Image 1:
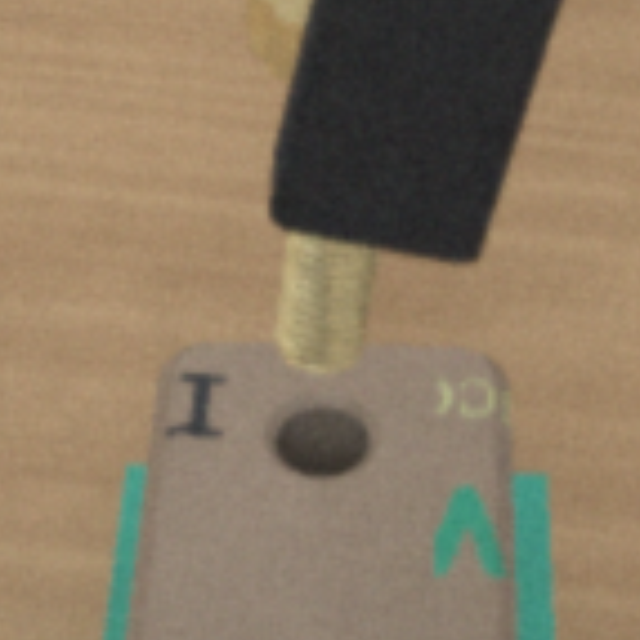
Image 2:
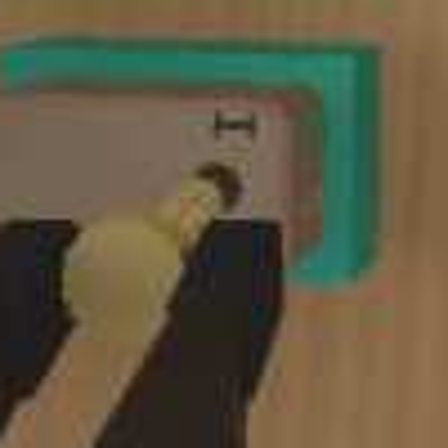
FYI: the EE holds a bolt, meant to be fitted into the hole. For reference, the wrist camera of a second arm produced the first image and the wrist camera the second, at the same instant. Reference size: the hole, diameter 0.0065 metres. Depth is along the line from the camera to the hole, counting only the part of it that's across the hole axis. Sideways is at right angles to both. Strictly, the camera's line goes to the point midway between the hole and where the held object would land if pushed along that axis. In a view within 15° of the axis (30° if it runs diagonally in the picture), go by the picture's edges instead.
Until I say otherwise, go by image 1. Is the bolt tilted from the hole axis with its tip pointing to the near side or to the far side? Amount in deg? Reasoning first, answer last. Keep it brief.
Tip at [318, 345]
10 mm back along its center line: [335, 231]
If it were straight, that would be at [318, 235]
The difference has a component of 5.4 px to the far side
At about 10.71 px/mm, that's 5.4 / 10.71 = 0.5 mm
Its back end leans asin(0.5 / 10) = 3° that way, so its tip points to the near side
Answer: Near side, 3°
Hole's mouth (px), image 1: [322, 434]
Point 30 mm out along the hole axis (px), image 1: [321, 98]
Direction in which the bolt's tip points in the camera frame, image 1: [-0.14, 0.77, 0.62]
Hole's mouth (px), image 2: [215, 189]
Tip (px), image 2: [200, 199]
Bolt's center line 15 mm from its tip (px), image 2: [164, 239]
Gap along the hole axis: 8.1 mm
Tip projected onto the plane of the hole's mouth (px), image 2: [220, 187]
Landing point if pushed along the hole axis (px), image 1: [319, 427]
